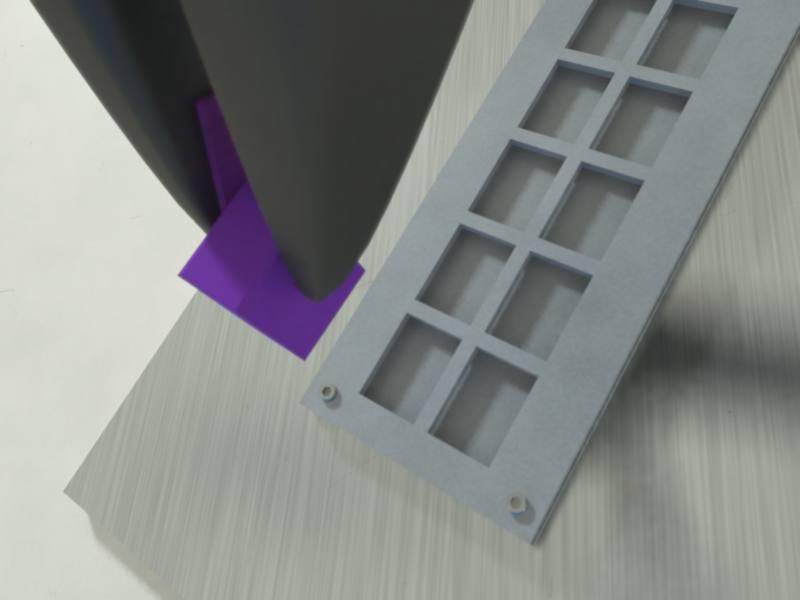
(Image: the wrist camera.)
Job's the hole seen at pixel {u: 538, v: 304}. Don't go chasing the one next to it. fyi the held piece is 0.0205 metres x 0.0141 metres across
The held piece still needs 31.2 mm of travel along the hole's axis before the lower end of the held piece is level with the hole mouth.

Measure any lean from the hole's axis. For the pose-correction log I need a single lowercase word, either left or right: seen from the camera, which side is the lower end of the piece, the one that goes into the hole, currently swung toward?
left

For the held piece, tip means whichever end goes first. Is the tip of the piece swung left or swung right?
It's swung left.

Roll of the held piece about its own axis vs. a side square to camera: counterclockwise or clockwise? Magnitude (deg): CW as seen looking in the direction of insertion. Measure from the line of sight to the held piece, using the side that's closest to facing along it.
Counterclockwise, 9 deg

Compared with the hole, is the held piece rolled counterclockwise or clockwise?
Clockwise

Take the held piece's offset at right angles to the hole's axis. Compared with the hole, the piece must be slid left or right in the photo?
Right

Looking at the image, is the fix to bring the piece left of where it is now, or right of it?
The fix is to bring it right.

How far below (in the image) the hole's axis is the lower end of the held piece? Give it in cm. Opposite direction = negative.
0.6

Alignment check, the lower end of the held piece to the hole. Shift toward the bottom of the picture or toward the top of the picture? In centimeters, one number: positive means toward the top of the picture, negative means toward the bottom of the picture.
0.6

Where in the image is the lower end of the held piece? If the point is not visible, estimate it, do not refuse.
(309, 299)

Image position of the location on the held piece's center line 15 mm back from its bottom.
(274, 268)

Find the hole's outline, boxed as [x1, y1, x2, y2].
[484, 250, 593, 361]

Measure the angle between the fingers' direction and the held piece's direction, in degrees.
28 deg

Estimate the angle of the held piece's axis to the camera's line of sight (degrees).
33 deg

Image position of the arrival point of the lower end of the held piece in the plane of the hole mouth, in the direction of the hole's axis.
(367, 351)

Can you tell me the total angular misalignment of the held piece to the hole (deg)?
2 deg
